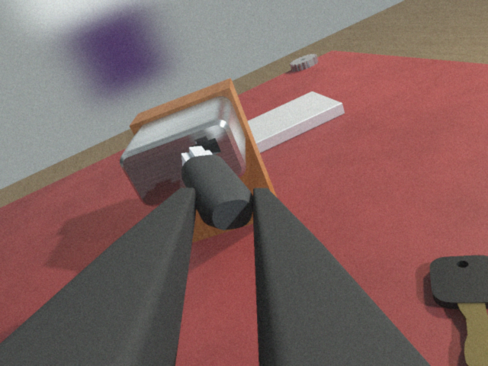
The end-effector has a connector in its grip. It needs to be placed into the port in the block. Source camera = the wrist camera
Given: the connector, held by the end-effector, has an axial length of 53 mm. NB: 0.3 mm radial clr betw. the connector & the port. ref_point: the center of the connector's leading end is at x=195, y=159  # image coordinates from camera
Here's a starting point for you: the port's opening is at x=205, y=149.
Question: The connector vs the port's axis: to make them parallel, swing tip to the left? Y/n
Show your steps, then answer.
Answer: Tip at x=195, y=159
50 mm back along its center line: x=229, y=210
If it were straight, that would be at x=179, y=228
The difference has a component of 44.9 px to the right
At about 3.32 px/mm, that's 44.9 / 3.32 = 13.5 mm
Its back end leans asin(13.5 / 50) = 16° that way, so its tip points to the left
Answer: No
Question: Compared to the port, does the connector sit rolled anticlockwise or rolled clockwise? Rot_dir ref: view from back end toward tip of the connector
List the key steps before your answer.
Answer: Across its tip, its midline runs from x=182, y=160 to x=209, y=157
Matched to the port, that would run from x=183, y=165 to x=208, y=153
So it's rolled about 21° clockwise
Answer: Clockwise
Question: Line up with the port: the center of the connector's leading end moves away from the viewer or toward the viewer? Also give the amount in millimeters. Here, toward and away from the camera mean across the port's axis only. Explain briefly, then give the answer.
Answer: Tip at x=195, y=159, port at x=205, y=149
Gap along the axis ≈ 13.0 mm
Pushed straight in, it lands at x=198, y=147
Its miss has a component of 0.9 px toward the viewer
Scale that way ≈ 2.07 px/mm
Offset = 0.9 / 2.07 = 0.4 mm
Answer: Away, 0.4 mm
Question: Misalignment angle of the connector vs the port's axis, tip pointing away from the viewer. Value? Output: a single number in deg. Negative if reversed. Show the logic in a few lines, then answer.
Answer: Tip at x=195, y=159
50 mm back along its center line: x=229, y=210
If it were straight, that would be at x=179, y=228
The difference has a component of 23.1 px toward the viewer
At about 2.78 px/mm, that's 23.1 / 2.78 = 8.3 mm
Its back end leans asin(8.3 / 50) = 10° that way, so its tip points away from the viewer
Answer: 10
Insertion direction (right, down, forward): [0.00, -0.47, 0.88]
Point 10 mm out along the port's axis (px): x=203, y=158
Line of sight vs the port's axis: 24°
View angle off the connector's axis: 21°
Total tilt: 19°
